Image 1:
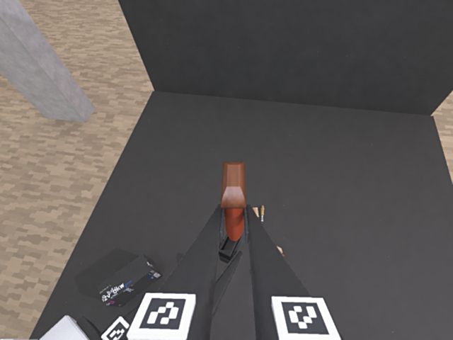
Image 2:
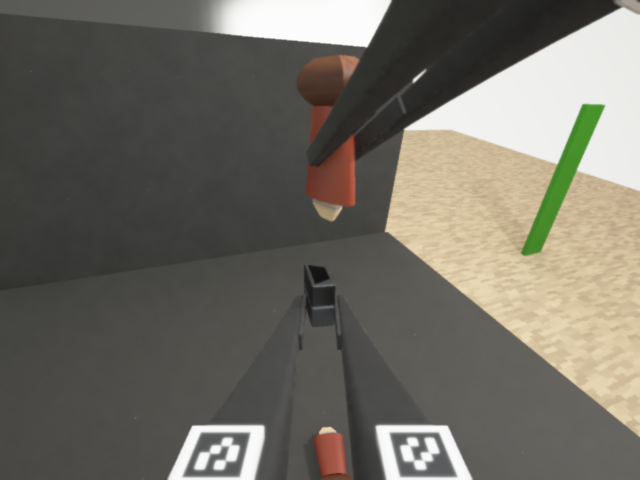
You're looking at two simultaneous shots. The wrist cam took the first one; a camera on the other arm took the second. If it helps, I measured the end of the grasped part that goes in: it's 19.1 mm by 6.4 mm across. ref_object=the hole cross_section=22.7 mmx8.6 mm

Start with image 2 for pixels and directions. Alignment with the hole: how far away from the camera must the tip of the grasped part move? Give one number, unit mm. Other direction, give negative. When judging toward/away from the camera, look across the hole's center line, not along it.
-2.6

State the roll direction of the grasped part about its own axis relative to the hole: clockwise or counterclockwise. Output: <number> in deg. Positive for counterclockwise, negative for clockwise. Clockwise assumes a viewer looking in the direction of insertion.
+24
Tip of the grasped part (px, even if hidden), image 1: [234, 227]
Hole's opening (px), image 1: [230, 241]
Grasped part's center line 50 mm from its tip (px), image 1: [234, 193]
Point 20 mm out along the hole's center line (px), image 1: [229, 231]
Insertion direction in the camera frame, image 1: [0.04, 0.64, 0.77]
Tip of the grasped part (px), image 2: [328, 218]
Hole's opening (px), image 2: [319, 273]
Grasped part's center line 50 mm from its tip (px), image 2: [332, 109]
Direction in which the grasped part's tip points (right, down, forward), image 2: [-0.02, 0.93, 0.36]
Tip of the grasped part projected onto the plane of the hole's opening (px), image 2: [326, 271]
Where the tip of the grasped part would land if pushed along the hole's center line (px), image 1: [235, 241]

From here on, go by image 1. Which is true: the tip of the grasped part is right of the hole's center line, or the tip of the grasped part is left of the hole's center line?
Right

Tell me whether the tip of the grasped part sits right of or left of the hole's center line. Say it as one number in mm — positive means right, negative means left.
+4.6
